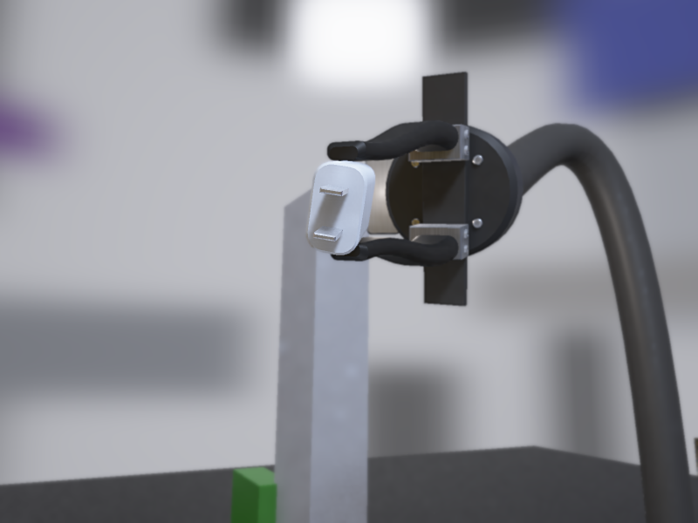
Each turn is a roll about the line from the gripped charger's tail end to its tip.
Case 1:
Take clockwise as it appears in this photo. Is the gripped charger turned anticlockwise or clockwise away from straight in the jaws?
Clockwise
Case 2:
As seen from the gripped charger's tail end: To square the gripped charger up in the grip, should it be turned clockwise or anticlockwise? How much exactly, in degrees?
10° clockwise
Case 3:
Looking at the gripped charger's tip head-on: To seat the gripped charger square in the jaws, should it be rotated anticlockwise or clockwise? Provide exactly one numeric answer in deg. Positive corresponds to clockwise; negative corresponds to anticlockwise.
-10
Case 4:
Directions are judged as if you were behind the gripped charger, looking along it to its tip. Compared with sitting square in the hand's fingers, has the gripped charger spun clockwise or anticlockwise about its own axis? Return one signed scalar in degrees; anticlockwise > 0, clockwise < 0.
+10
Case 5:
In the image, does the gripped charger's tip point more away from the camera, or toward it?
Toward
